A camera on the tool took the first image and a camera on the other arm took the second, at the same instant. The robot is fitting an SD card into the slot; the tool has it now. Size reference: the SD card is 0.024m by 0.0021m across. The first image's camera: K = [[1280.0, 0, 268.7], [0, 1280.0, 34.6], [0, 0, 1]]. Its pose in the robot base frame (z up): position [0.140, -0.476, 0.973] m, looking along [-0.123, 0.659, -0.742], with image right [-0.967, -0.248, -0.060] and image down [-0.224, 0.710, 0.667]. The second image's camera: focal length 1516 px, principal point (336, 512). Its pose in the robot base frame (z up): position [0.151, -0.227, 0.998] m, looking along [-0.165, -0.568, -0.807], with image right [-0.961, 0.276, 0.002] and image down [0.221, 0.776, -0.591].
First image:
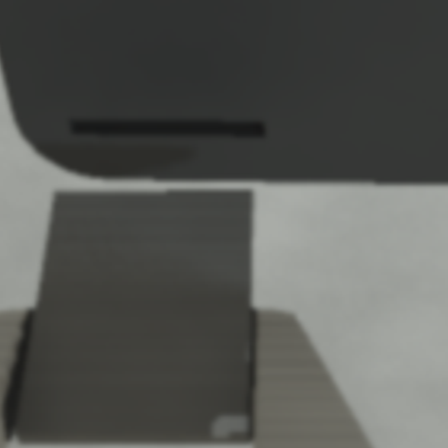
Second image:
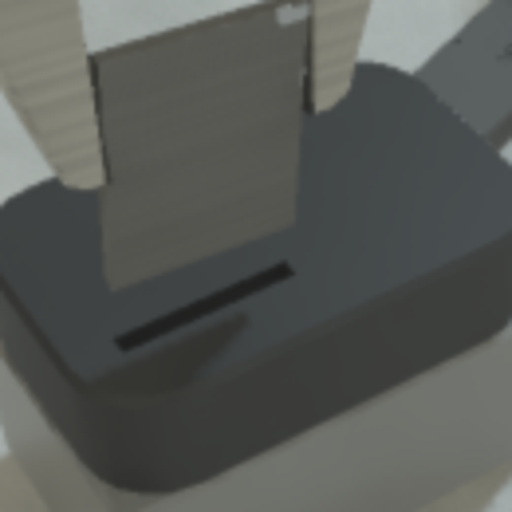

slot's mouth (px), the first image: (166, 128)
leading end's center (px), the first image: (154, 194)
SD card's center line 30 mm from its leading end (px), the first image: (134, 422)
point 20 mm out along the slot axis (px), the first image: (146, 254)
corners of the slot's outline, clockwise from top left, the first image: (68, 119), (264, 121), (265, 137), (71, 134)
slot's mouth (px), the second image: (206, 306)
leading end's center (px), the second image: (201, 252)
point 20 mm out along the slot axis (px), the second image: (194, 182)
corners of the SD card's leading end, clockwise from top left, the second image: (105, 280), (285, 215), (294, 226), (113, 292)
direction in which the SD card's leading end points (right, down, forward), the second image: [-0.07, 0.58, 0.81]
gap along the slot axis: 10.0 mm
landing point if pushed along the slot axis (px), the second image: (207, 312)
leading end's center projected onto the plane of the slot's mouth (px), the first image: (164, 133)

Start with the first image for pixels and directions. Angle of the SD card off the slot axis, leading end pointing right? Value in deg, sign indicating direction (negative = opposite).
-3.4

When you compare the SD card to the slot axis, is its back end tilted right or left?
right

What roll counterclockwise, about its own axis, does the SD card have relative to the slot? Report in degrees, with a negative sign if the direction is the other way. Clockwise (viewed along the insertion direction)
-2.2

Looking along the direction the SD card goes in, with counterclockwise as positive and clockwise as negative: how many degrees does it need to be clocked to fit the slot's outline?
2.2°

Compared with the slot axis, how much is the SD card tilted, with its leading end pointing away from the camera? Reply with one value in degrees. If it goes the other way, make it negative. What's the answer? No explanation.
-2.2

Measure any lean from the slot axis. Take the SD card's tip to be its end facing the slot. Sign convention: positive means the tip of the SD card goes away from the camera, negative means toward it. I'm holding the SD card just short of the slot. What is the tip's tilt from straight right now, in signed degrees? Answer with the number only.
-2.2

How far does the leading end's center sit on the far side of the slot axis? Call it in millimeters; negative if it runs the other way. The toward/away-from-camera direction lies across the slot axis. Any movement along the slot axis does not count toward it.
+1.1

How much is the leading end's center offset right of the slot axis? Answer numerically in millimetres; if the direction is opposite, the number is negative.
-0.2
